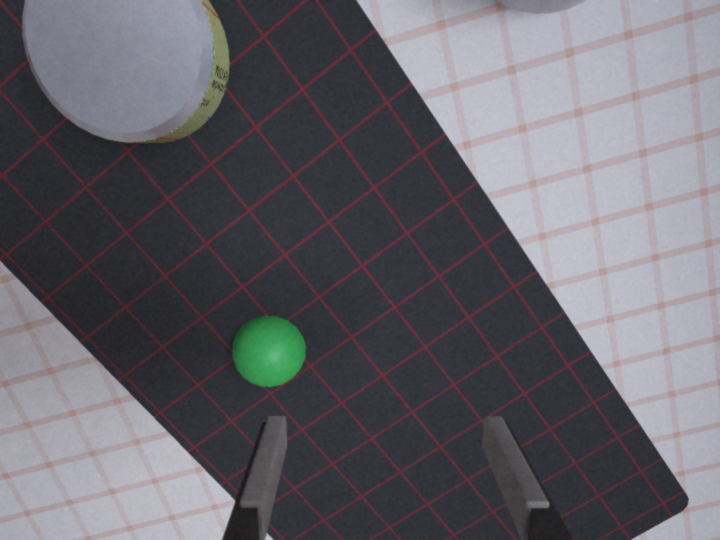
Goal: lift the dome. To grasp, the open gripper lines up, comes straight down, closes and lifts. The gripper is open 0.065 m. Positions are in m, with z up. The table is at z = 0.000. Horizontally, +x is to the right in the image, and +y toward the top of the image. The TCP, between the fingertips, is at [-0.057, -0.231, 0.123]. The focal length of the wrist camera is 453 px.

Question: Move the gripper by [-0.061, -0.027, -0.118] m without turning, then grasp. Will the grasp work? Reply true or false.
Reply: true
